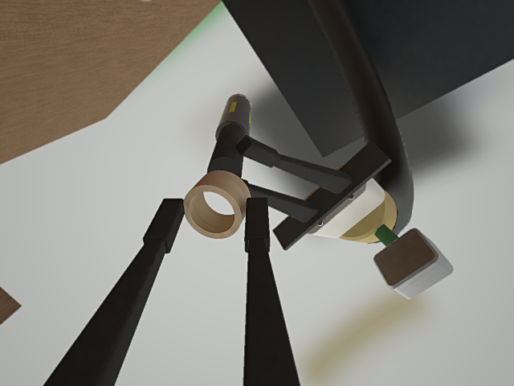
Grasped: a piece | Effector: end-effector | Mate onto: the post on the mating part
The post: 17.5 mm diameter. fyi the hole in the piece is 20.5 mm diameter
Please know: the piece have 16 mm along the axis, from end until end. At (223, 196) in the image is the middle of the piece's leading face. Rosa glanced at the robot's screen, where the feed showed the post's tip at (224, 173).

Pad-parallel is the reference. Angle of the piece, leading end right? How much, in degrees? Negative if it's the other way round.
14
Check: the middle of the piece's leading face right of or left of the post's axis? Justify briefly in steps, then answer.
Leading end at (223, 196), post at (224, 173)
Gap along the axis ≈ 12.8 mm
Pushed straight on, it lands at (226, 183)
Its miss has a component of 3.9 px right
Scale that way ≈ 2.0 px/mm
Offset = 3.9 / 2.0 = 2.0 mm
So: Right
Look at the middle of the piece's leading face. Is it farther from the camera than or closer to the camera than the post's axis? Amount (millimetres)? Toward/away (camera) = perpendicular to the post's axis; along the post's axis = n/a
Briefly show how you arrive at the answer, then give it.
Leading end at (223, 196), post at (224, 173)
Gap along the axis ≈ 12.8 mm
Pushed straight on, it lands at (226, 183)
Its miss has a component of 9.8 px farther from the camera
Scale that way ≈ 1.78 px/mm
Offset = 9.8 / 1.78 = 5.5 mm
So: Farther, 5.5 mm
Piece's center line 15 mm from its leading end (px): (212, 212)
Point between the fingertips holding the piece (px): (215, 204)
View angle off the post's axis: 26°
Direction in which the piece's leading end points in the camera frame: [0.25, -0.45, 0.86]
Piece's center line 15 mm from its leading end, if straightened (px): (220, 213)
